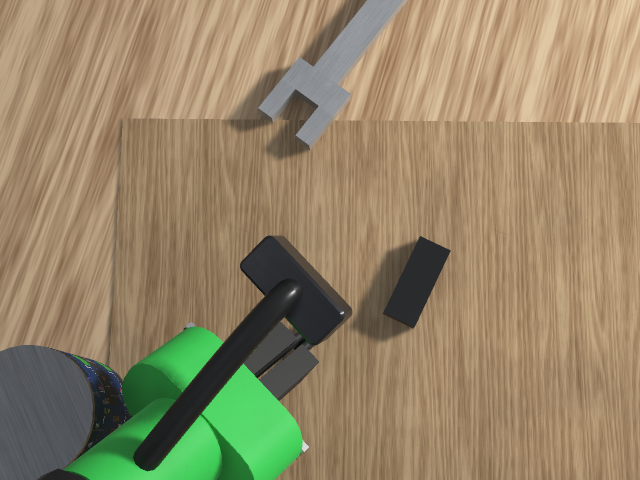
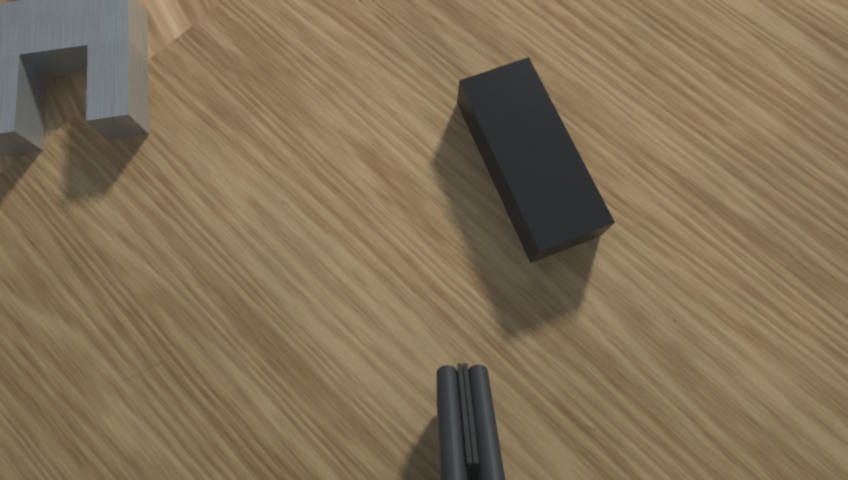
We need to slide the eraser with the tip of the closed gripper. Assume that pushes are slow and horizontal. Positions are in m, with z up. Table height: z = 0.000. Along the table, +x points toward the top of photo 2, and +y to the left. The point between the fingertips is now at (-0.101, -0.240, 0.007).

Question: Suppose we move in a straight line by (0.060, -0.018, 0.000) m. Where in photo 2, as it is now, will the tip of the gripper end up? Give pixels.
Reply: (517, 171)

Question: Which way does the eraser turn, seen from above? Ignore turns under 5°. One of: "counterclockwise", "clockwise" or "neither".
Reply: counterclockwise

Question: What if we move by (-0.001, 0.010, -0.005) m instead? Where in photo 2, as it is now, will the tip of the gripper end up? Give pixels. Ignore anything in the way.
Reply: (422, 386)

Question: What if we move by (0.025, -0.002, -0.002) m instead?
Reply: (465, 290)
